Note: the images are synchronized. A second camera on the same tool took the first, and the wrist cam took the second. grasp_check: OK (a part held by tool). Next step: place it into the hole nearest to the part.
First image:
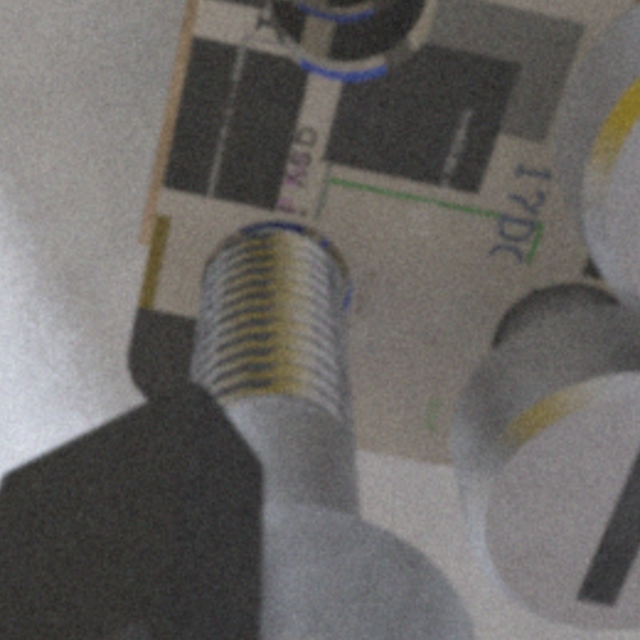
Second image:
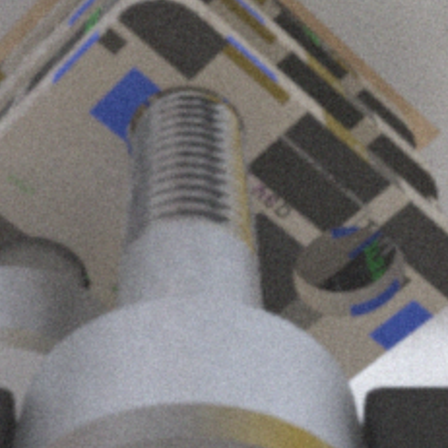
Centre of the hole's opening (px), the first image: (276, 288)
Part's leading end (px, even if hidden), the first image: (272, 287)
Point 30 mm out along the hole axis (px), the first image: (273, 412)
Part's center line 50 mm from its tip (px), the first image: (268, 527)
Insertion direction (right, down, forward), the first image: [0.00, -0.42, 0.91]
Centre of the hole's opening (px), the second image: (186, 139)
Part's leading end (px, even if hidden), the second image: (189, 138)
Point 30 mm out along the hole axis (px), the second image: (187, 236)
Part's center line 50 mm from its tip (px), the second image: (189, 324)
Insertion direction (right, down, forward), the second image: [-0.01, -0.43, 0.90]
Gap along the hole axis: 0.2 mm
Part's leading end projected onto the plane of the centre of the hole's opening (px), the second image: (189, 137)
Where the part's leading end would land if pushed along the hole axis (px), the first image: (272, 286)
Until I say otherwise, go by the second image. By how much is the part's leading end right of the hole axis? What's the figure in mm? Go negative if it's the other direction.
+0.5
